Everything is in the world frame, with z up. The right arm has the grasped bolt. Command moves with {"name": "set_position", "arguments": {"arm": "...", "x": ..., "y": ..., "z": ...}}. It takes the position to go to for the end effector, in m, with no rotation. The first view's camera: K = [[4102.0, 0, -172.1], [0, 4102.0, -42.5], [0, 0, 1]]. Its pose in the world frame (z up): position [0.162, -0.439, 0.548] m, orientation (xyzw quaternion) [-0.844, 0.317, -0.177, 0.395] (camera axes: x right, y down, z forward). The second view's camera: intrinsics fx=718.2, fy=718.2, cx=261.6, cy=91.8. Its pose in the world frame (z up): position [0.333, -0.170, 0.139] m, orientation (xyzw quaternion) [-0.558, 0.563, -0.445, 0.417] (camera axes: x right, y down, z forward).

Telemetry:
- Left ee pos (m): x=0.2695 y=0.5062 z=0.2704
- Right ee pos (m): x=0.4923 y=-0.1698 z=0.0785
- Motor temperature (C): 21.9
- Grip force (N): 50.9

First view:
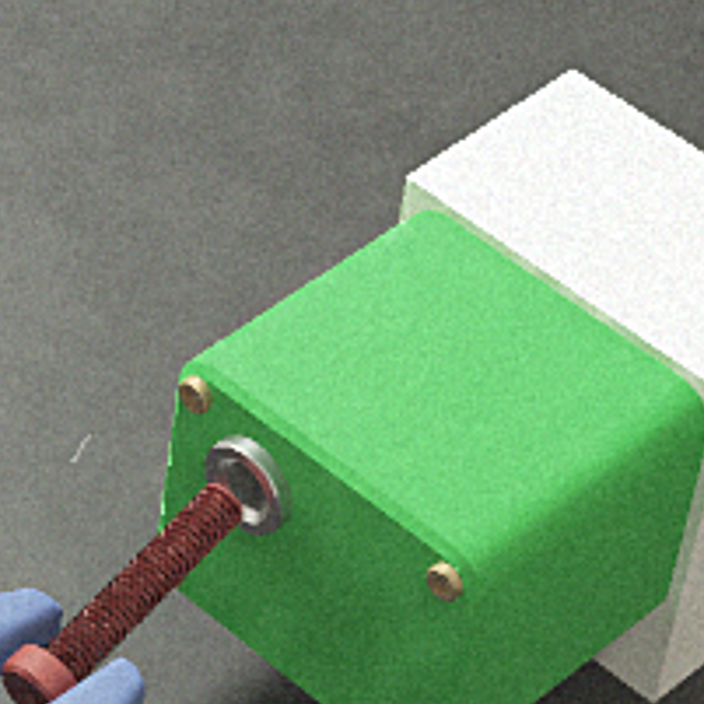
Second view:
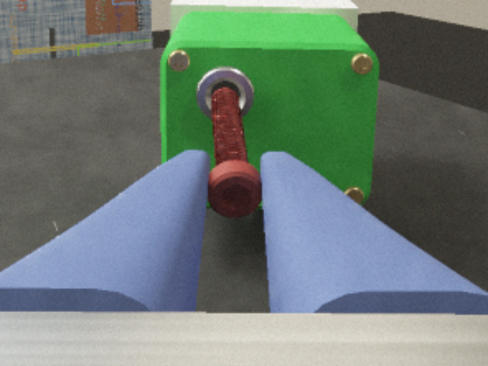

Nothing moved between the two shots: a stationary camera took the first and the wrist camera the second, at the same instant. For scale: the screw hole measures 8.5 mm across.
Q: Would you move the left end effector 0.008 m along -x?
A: {"name": "set_position", "arguments": {"arm": "left", "x": 0.2615, "y": 0.5062, "z": 0.2704}}
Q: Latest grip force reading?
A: 50.9 N
